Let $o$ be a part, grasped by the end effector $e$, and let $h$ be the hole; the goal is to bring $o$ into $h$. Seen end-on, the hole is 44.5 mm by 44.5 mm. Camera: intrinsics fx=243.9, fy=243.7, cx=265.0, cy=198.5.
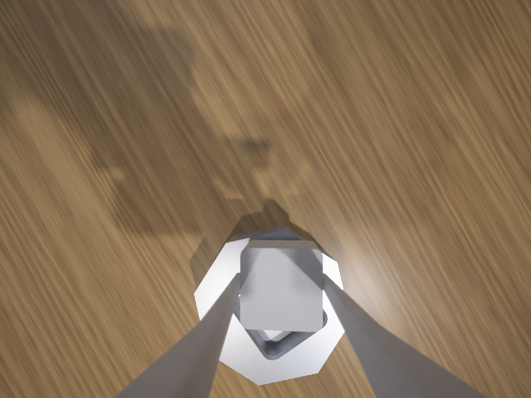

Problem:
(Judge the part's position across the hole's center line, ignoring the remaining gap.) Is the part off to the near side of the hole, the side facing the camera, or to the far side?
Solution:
near
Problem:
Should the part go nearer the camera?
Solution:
No
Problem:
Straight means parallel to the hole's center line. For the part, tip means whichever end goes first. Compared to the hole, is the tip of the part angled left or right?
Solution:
Right.
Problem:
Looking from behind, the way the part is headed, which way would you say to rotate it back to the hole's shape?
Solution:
Counterclockwise.
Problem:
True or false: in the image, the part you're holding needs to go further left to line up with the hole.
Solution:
True
